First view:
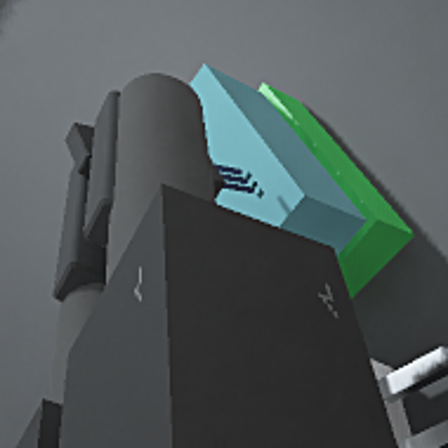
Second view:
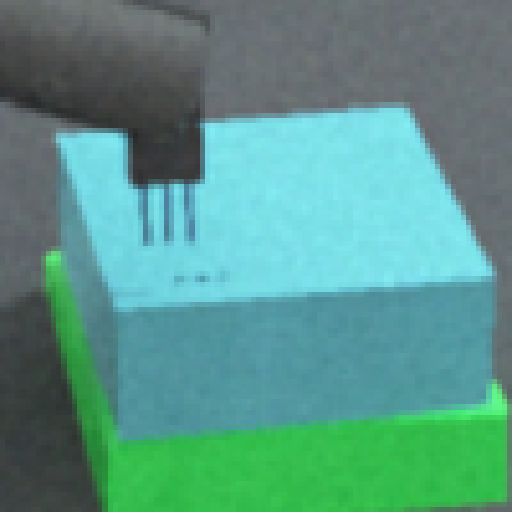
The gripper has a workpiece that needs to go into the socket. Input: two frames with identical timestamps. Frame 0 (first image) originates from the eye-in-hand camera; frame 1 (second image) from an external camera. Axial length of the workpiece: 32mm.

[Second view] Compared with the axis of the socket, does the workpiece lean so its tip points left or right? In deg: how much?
right, 1 degree
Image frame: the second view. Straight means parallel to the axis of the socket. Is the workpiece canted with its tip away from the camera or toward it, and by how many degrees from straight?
Tip toward the camera, 10°
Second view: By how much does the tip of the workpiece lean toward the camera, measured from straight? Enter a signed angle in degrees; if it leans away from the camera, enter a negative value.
10°
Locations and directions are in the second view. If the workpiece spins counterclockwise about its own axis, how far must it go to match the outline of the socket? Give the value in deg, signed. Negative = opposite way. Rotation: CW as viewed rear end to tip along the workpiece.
0
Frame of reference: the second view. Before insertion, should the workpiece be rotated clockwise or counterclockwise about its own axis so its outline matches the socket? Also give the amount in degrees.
0 degrees
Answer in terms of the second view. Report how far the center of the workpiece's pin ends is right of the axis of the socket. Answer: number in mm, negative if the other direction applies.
-4
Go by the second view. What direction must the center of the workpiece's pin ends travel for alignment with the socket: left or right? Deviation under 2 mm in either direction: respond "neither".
right
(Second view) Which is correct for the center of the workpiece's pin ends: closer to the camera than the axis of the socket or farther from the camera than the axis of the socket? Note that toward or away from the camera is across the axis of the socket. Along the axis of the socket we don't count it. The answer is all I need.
closer
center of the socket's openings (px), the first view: [254, 184]
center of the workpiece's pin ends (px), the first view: [247, 181]
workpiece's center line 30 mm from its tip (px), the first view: [87, 150]
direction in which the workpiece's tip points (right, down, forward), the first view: [0.85, 0.23, 0.47]
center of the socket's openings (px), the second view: [201, 278]
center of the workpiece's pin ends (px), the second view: [168, 243]
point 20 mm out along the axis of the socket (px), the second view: [199, 119]
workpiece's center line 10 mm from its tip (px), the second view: [165, 158]
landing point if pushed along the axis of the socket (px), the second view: [169, 287]
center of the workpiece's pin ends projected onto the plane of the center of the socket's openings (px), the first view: [270, 190]
